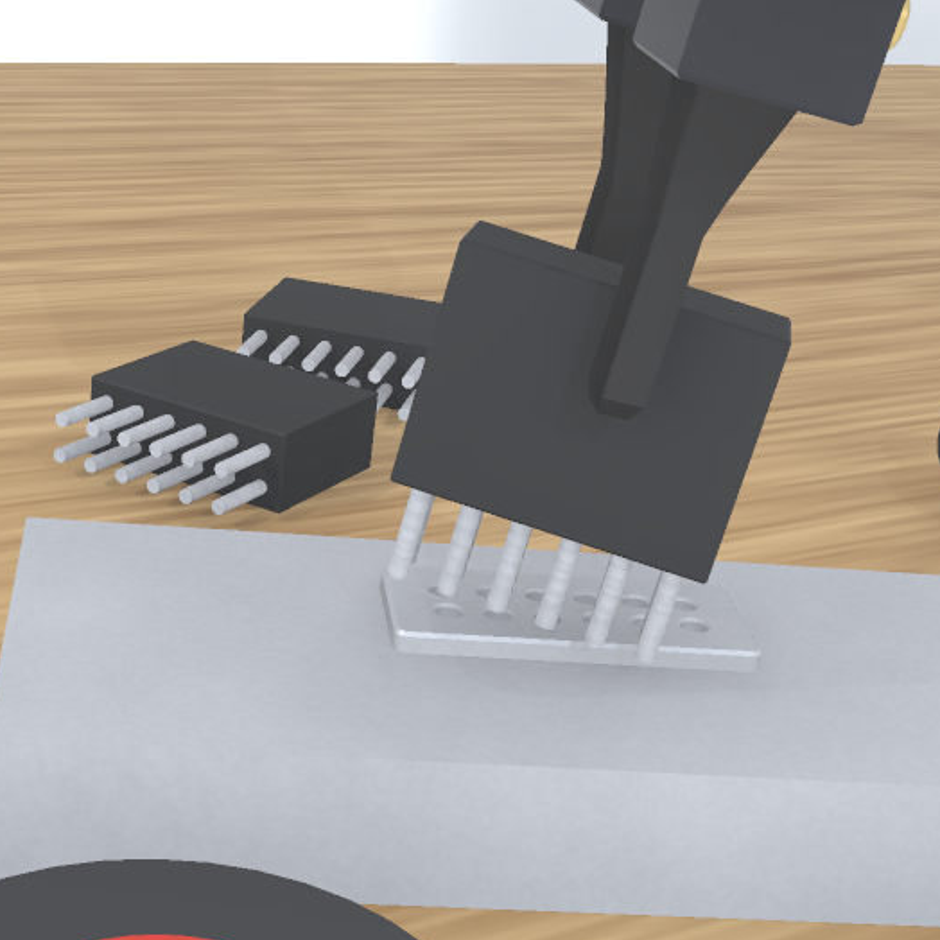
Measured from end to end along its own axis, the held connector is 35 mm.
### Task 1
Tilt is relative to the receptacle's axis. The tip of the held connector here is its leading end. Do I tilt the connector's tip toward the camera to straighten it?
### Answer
No.
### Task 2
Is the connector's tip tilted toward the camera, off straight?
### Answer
Yes.
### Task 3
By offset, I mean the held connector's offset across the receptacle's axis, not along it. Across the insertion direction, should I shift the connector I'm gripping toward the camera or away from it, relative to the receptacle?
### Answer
I should shift it away from the camera.
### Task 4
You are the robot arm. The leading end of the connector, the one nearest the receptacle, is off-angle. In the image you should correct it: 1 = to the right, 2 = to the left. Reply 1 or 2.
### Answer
1
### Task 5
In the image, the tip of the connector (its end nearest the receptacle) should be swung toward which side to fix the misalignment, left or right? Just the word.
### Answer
right
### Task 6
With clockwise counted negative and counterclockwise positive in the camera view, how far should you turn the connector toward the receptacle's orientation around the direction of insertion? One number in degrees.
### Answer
+16.6°
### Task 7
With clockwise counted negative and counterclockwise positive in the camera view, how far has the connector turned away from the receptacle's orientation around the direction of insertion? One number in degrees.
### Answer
-16.6°
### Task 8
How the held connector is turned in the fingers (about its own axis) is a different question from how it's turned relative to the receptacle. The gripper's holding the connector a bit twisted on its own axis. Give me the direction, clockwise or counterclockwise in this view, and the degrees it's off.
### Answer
Clockwise, 16.6°
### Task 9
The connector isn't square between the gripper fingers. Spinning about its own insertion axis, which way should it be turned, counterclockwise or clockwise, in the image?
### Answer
counterclockwise
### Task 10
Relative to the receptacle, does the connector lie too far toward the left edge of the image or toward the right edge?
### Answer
It lies too far toward the left edge.
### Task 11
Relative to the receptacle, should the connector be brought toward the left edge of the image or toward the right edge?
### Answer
It should be brought toward the right edge.
